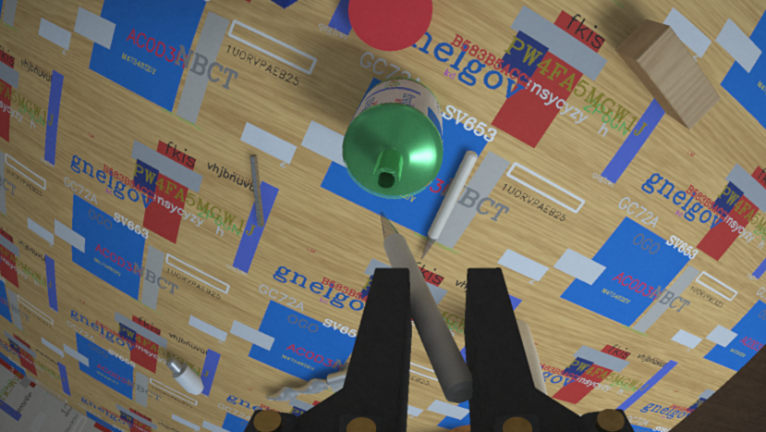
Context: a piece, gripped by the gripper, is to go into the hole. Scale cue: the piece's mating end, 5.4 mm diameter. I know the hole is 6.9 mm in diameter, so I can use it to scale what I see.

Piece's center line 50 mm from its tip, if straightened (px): (360, 318)
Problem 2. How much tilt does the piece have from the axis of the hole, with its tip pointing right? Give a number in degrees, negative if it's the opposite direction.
-17
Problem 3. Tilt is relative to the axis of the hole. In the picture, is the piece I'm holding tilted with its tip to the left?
Yes
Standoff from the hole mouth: 24.7 mm
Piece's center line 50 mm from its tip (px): (425, 314)
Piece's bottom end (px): (381, 212)
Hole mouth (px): (385, 180)
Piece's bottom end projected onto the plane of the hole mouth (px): (388, 180)
